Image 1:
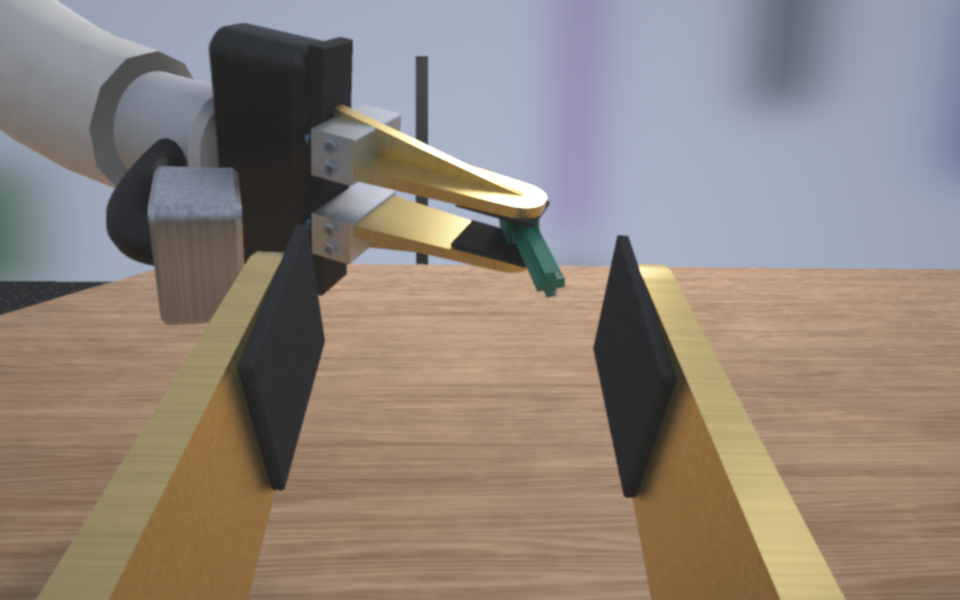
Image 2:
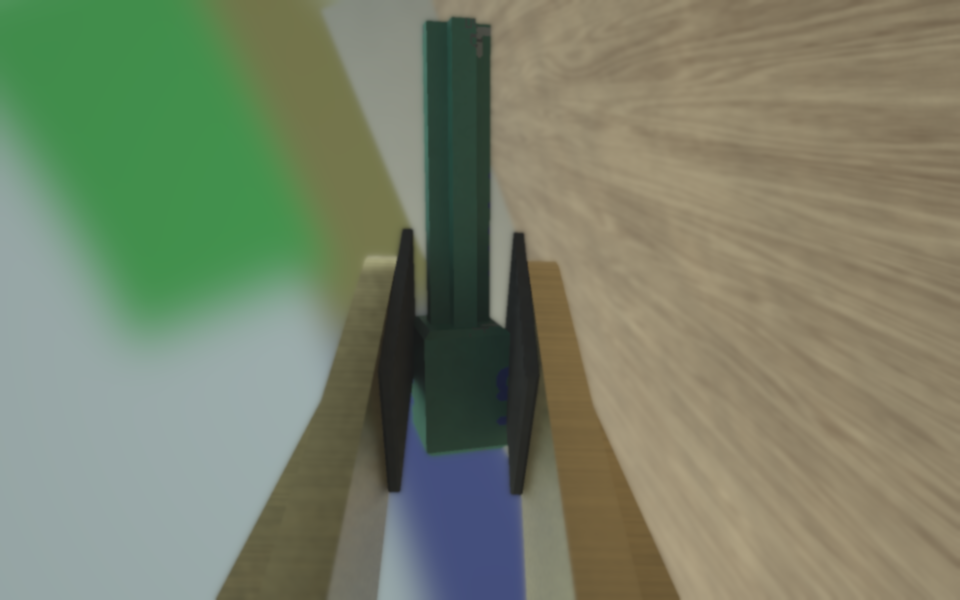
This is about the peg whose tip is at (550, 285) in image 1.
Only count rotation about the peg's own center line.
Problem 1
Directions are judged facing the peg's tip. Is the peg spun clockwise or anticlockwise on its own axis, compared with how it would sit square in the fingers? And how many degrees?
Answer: Anticlockwise, 14°
